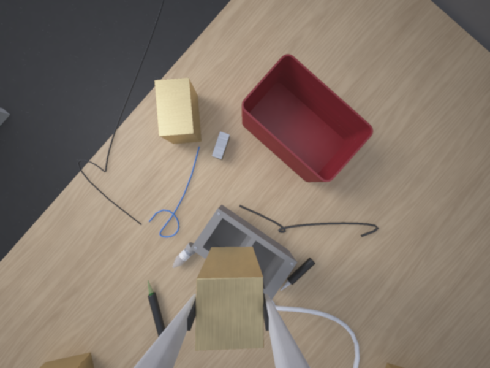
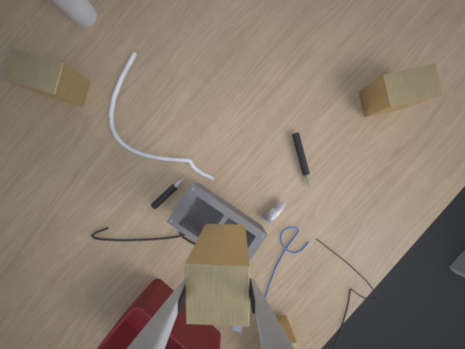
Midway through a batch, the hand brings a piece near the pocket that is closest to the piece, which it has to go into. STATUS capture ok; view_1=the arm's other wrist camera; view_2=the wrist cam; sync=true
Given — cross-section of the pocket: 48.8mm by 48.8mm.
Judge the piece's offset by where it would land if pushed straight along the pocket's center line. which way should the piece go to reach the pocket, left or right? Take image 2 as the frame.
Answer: right

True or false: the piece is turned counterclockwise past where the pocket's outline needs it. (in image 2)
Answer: True

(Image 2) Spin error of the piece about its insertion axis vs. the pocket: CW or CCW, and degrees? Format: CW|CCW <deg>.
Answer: CCW 34

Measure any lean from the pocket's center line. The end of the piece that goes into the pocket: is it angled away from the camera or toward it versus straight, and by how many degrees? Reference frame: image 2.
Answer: Toward the camera, 5°

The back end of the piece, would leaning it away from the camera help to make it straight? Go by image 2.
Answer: No

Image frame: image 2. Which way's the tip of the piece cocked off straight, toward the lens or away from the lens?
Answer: Toward

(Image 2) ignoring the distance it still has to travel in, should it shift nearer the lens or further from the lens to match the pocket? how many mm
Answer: further from the lens, 14 mm

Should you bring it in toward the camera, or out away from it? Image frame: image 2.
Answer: Out away from it

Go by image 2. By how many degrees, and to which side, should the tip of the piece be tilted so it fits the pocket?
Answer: 2° to the left

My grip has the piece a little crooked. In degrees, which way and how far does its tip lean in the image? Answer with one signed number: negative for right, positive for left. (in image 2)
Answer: -2°
